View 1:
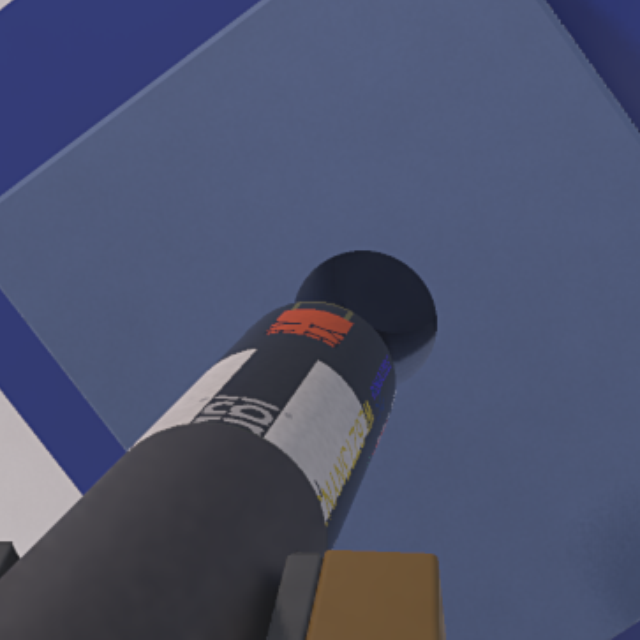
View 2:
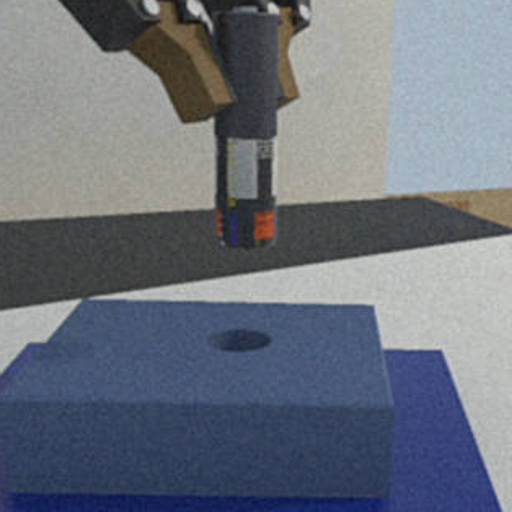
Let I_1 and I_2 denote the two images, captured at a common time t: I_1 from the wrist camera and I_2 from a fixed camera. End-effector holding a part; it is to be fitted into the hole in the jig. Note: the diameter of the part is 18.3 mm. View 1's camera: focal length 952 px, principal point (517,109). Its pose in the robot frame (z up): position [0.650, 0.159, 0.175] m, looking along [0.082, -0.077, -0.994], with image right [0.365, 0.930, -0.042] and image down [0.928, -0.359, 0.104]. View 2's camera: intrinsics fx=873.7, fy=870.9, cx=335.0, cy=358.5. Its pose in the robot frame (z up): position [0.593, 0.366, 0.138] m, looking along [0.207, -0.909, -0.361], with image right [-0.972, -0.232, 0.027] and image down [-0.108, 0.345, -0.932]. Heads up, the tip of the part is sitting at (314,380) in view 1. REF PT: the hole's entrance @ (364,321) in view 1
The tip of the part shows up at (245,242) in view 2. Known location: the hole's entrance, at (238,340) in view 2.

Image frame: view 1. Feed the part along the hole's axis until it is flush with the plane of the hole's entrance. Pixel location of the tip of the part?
(372,292)

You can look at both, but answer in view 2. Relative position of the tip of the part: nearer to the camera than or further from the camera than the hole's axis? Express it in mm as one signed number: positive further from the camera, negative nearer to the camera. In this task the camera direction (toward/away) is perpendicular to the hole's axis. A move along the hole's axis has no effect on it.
-3.8

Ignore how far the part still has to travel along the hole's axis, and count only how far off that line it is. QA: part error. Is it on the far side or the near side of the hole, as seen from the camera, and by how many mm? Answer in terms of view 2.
Near side, 3.8 mm

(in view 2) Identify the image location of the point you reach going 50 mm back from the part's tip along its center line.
(245,69)

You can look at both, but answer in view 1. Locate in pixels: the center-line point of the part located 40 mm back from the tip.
(166,601)

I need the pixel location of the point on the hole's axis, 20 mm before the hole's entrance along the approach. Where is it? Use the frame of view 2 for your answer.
(238,280)

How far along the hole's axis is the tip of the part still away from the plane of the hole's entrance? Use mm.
32.9 mm

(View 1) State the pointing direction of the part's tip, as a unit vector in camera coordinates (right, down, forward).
[0.04, -0.09, 0.99]

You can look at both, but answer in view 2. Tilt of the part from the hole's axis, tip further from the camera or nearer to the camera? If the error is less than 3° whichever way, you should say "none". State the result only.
none

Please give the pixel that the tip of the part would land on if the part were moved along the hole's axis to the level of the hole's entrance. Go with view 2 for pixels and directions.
(246,344)

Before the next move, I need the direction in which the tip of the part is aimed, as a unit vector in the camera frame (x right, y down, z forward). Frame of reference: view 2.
[-0.04, 0.93, 0.37]

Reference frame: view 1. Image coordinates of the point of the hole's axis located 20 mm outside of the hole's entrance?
(332,374)
